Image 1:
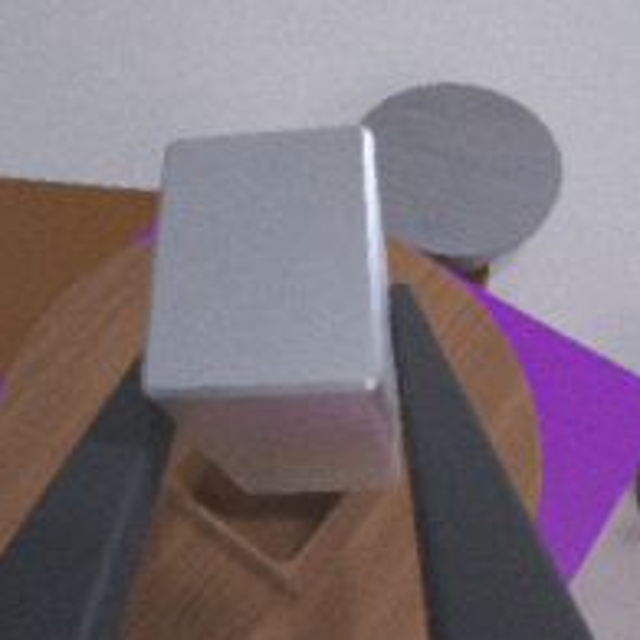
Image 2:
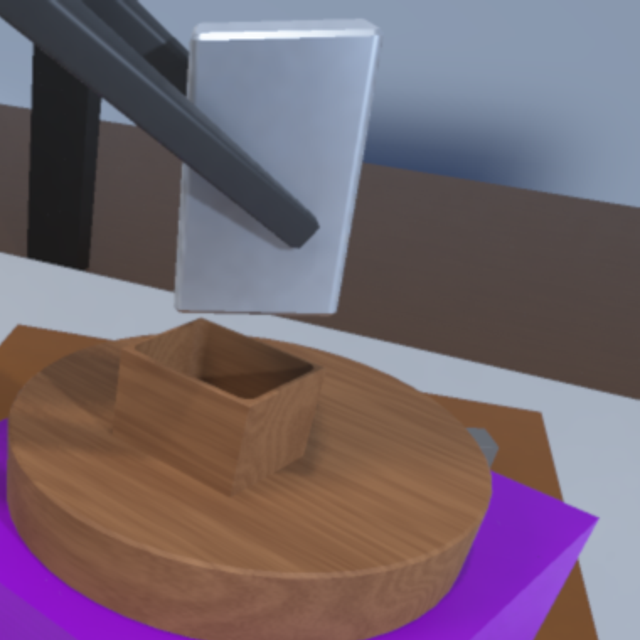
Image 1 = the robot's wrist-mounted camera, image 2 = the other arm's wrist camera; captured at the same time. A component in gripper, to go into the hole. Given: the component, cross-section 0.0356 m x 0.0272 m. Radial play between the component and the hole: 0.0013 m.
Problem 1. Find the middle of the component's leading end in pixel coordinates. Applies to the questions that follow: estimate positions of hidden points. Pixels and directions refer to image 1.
(318, 393)
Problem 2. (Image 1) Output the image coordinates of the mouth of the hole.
(284, 449)
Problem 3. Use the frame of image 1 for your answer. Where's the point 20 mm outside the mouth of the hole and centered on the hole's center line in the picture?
(271, 411)
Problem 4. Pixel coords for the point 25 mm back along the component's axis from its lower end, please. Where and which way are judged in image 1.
(296, 339)
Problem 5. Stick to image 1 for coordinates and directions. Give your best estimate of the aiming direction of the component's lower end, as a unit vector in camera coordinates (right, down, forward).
[0.08, 0.58, 0.81]
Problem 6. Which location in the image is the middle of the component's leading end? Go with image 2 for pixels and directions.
(252, 296)
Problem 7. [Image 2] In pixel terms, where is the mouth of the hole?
(223, 357)
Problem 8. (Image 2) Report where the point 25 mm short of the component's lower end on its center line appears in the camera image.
(265, 180)
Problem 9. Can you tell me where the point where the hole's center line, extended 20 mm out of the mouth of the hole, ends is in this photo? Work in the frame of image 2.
(237, 279)
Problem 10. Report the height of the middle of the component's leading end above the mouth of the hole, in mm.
19.2 mm
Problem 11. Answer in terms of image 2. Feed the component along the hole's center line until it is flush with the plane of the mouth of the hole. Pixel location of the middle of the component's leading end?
(237, 372)
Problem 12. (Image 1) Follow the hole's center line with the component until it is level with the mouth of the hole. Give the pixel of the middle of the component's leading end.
(326, 431)
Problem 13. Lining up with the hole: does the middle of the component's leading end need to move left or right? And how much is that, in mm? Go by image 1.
Left, 8.7 mm
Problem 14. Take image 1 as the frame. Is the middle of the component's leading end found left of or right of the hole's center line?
Right
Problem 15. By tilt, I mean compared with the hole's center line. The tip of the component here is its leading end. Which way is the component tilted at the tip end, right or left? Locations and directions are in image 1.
Right
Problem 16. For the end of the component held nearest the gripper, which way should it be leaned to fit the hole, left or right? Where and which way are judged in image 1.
right
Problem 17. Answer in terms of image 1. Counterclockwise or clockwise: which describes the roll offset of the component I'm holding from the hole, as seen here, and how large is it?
Counterclockwise, 37.5°.
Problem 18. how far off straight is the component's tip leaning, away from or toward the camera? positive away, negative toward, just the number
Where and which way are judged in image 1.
+3.7°
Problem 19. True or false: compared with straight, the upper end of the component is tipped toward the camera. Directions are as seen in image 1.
True
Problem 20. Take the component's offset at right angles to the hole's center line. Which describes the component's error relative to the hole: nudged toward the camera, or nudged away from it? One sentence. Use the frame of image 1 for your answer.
It's nudged away from the camera.
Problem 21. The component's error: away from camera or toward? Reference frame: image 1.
Away from the camera.
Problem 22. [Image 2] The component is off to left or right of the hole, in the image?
Right
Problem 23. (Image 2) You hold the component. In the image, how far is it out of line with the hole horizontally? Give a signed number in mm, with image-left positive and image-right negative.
-4.1 mm
